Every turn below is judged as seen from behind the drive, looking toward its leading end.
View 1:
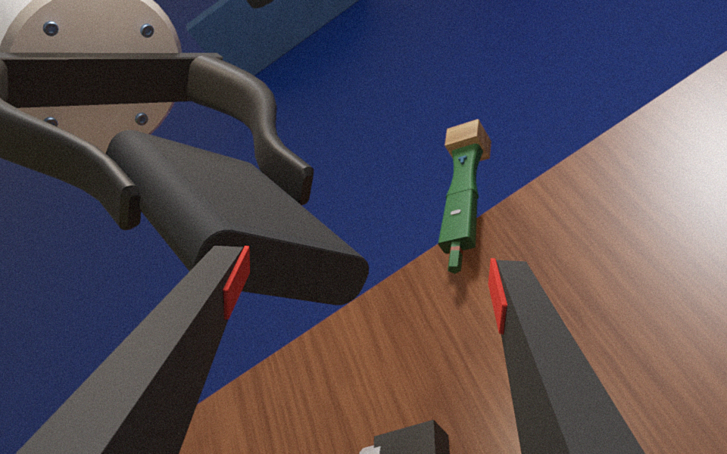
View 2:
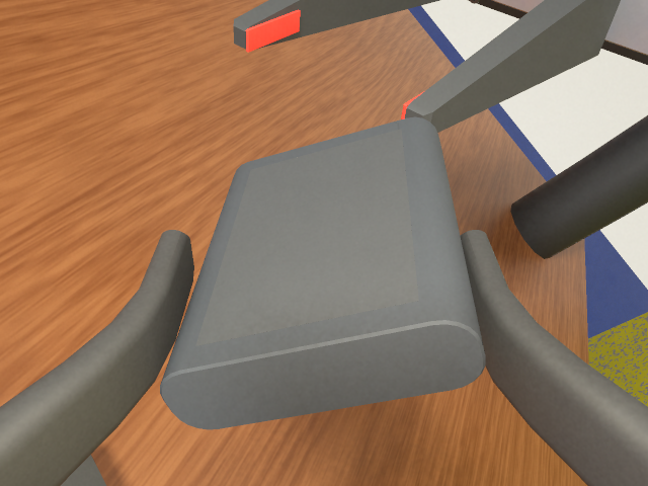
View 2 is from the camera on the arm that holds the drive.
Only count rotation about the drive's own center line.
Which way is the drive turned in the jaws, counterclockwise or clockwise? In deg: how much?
counterclockwise, 18 degrees

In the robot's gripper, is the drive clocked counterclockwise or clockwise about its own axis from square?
counterclockwise
